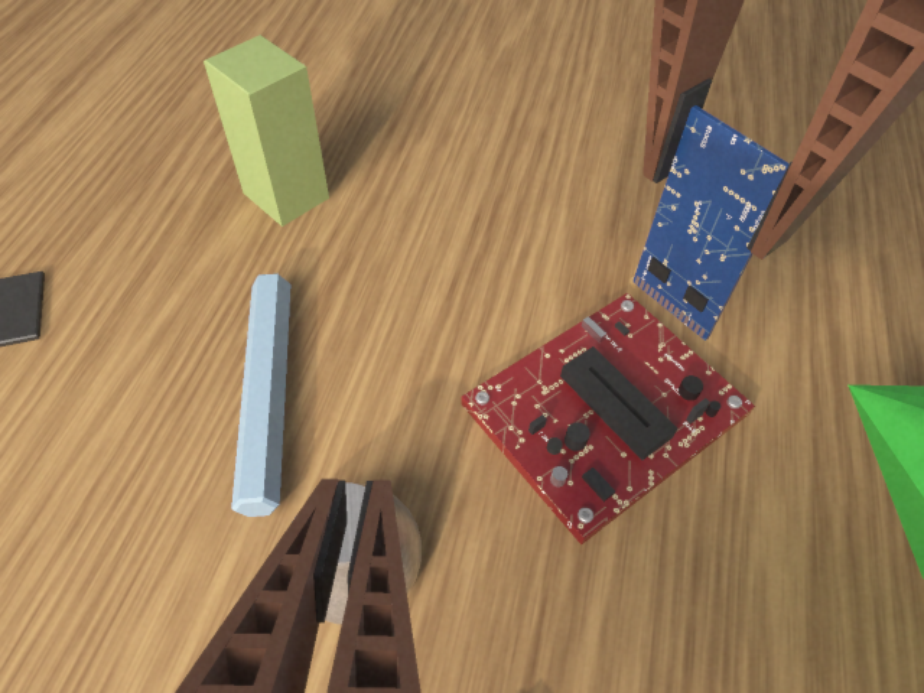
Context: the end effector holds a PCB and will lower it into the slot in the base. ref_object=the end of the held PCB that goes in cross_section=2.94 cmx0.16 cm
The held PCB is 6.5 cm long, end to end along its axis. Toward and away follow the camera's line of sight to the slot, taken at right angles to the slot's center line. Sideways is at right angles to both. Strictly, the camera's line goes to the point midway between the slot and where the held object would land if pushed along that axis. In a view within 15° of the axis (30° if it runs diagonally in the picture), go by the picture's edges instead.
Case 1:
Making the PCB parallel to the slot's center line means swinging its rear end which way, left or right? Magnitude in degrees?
0 degrees

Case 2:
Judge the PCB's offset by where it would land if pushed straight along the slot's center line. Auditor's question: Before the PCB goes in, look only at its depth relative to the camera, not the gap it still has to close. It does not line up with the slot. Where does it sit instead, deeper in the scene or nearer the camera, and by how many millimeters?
Deeper in the scene, 7.1 mm

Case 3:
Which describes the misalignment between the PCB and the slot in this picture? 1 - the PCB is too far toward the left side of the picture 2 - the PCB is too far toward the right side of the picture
2

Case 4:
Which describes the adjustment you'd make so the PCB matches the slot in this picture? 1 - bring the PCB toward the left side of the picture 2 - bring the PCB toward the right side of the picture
1

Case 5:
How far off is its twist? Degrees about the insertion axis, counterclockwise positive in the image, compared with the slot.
+2

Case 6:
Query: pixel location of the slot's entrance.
[618, 396]

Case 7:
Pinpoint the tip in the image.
[669, 309]

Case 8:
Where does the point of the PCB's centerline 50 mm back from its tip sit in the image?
[721, 185]

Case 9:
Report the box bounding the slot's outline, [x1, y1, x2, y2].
[587, 366, 651, 427]

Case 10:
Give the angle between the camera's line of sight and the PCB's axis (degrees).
42 degrees

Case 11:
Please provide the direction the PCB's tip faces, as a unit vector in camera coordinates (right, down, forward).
[-0.01, 0.58, 0.81]

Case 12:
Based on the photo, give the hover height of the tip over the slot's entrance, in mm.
44.2 mm

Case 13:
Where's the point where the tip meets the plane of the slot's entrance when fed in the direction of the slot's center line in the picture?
[637, 386]
